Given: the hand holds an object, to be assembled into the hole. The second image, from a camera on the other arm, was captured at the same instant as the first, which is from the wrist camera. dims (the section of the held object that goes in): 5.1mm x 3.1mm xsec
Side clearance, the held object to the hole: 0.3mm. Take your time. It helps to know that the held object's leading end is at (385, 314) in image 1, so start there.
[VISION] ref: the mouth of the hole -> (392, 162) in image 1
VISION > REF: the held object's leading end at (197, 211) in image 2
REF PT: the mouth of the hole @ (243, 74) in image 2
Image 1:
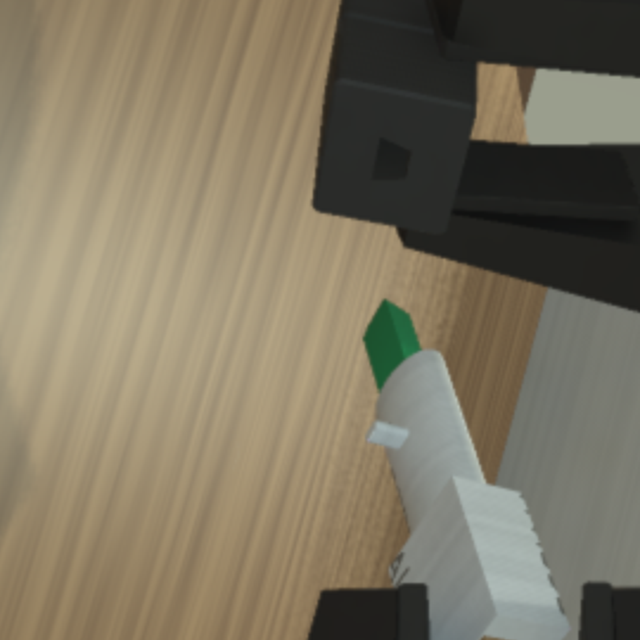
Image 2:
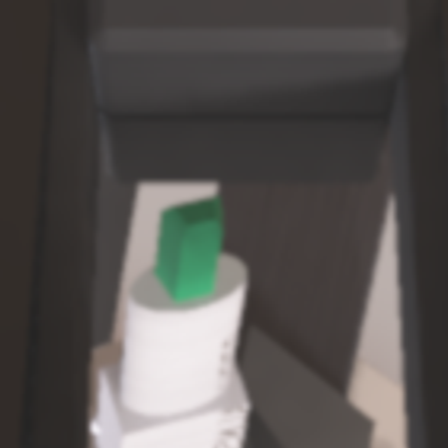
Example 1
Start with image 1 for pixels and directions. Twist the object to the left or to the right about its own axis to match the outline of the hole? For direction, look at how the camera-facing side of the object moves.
left
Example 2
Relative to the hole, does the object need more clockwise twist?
No.
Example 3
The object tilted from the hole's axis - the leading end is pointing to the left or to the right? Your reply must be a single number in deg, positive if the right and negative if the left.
-14
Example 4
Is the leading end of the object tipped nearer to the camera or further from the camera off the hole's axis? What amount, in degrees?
further, 3 degrees
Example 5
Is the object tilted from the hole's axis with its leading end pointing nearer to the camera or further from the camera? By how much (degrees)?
further, 3 degrees
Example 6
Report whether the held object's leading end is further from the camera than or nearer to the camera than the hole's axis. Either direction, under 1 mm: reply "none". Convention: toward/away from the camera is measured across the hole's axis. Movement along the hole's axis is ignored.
nearer
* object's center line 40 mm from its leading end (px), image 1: (481, 617)
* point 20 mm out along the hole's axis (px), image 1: (384, 279)
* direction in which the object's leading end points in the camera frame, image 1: [-0.23, -0.74, 0.63]
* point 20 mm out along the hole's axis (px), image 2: (241, 174)
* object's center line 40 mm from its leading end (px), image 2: (168, 434)
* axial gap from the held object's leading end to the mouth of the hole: 29.3 mm
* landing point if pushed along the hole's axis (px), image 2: (192, 72)
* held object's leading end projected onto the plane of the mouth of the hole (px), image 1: (396, 136)
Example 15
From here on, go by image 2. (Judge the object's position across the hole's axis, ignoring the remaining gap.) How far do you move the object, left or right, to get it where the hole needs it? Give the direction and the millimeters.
3.4 mm right
